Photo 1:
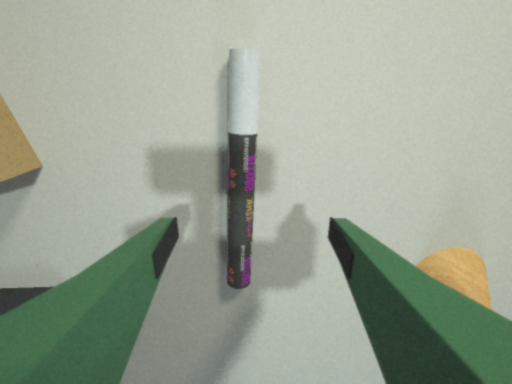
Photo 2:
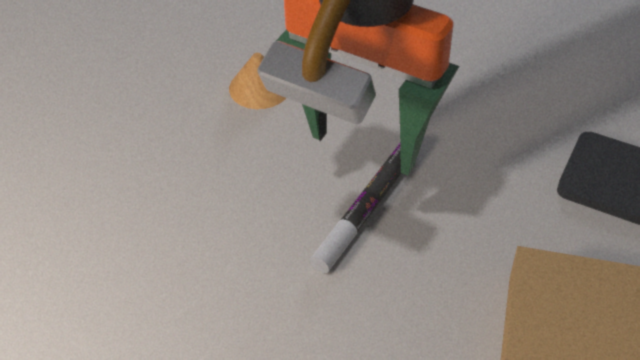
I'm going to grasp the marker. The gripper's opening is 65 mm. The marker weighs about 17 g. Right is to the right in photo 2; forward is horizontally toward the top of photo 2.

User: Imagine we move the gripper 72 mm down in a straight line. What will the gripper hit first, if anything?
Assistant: The table
